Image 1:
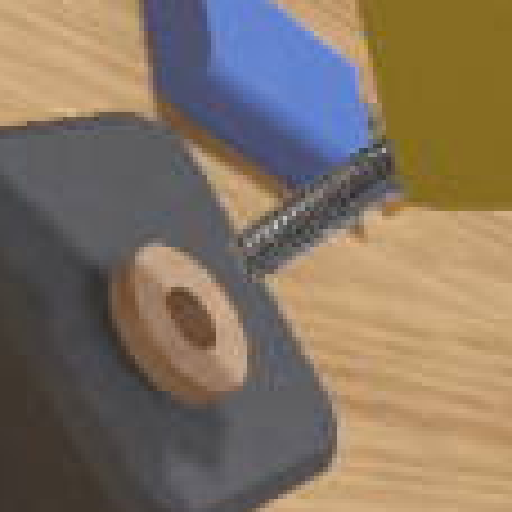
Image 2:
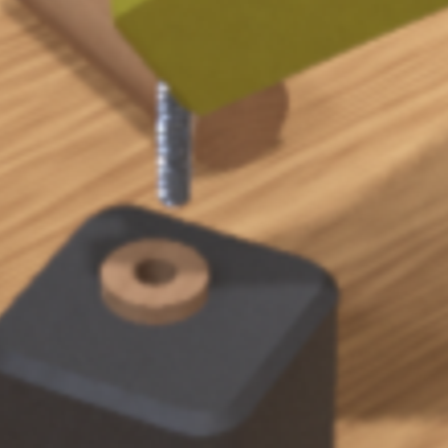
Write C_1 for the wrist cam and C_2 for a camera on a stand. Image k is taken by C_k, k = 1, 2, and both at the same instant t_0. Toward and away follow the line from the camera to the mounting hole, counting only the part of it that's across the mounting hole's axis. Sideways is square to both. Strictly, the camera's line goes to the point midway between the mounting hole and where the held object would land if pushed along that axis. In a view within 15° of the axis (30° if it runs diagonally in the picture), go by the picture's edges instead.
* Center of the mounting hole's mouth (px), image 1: (191, 318)
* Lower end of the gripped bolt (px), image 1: (246, 258)
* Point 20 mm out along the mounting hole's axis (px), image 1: (386, 191)
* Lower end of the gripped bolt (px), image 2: (174, 198)
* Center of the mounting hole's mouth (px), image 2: (155, 272)
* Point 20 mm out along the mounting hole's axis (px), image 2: (155, 126)
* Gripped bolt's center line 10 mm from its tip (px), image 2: (175, 125)
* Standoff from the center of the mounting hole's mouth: 8.6 mm
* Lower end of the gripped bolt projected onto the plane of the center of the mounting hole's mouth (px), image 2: (174, 261)
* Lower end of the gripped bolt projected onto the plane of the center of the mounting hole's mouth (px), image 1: (165, 312)
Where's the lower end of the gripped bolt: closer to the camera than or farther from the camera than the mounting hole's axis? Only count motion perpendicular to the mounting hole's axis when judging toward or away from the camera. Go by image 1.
Closer
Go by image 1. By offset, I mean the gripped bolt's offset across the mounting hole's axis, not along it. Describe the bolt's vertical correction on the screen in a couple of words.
Move it down
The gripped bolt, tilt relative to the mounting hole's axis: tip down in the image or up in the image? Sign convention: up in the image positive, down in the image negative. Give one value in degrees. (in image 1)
0
